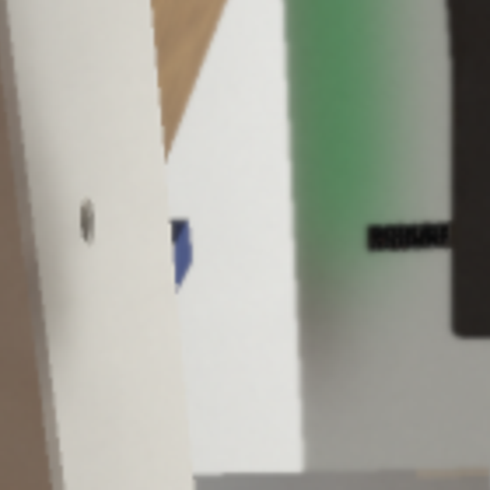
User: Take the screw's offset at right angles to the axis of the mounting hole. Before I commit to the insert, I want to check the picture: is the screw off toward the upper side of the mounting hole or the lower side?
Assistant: It's off toward the lower side in the picture.

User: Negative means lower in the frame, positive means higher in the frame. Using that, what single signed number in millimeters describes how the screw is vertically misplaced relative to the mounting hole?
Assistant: -2.4 mm

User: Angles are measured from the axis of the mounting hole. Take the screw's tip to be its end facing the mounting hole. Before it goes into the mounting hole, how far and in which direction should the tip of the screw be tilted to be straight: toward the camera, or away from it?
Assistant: 11° toward the camera

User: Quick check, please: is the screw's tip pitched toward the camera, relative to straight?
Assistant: No

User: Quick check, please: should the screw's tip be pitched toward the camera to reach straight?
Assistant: Yes

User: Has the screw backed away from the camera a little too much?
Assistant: Yes

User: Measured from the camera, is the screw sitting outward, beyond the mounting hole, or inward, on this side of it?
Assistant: Outward
